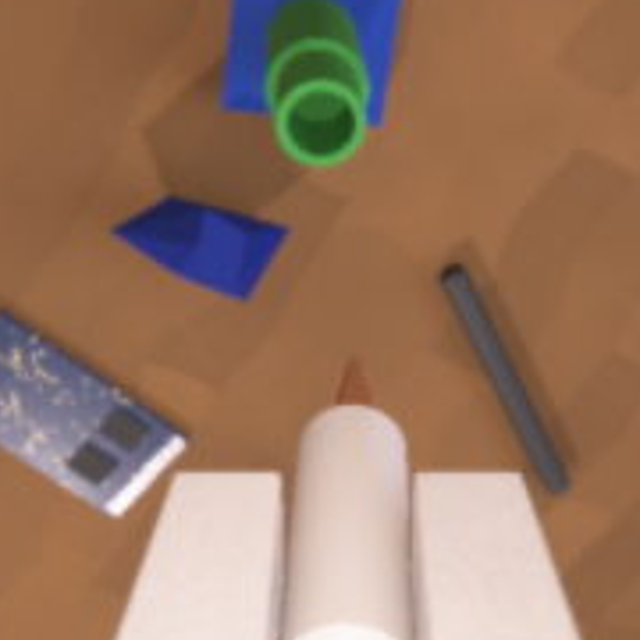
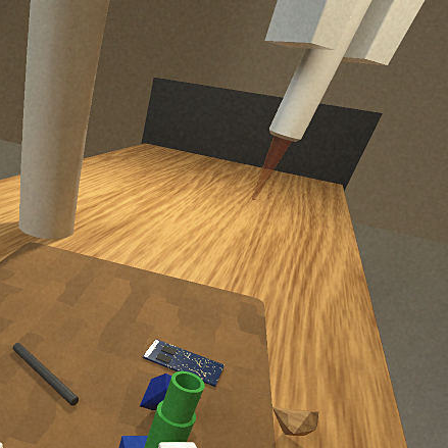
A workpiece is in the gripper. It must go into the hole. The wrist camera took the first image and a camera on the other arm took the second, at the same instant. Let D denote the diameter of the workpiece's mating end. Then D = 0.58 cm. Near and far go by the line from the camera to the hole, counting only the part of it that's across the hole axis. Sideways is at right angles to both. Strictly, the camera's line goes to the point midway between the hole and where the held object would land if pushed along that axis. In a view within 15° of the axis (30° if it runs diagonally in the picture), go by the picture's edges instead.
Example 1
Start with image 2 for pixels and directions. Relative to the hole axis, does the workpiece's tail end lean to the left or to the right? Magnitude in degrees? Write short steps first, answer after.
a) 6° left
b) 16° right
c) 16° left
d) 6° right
Leading end at (253, 199)
30 mm back along its center line: (301, 99)
If it were straight, that would be at (290, 97)
The difference has a component of 11.0 px to the right
At about 3.46 px/mm, that's 11.0 / 3.46 = 3.2 mm
Its tail end leans asin(3.2 / 30) = 6° that way, so its leading end points to the left
So: d
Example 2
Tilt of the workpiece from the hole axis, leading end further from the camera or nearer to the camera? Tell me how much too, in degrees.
Further, 1°
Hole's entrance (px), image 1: (321, 124)
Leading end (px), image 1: (354, 361)
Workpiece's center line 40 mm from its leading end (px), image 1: (348, 570)
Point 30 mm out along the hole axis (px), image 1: (328, 186)
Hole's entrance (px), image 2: (188, 381)
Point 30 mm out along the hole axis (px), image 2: (207, 328)
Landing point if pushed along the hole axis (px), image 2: (186, 381)
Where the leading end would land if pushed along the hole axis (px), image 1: (325, 125)
